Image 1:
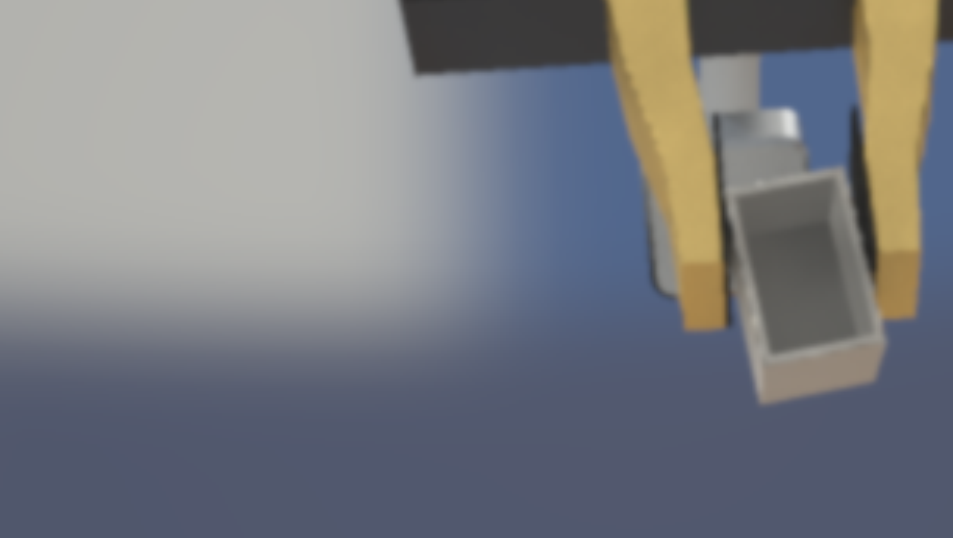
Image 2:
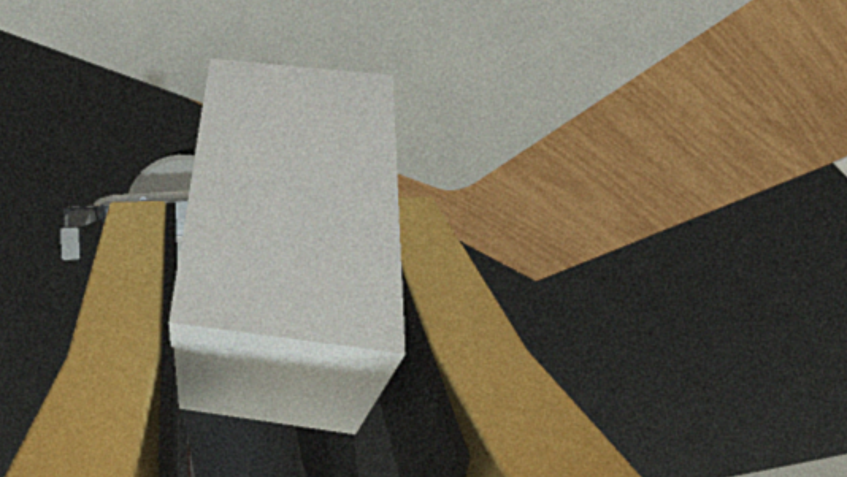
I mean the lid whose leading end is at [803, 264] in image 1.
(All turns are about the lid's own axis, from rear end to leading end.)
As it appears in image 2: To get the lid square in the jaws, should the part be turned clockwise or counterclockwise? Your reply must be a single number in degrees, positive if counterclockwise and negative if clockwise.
+8.5
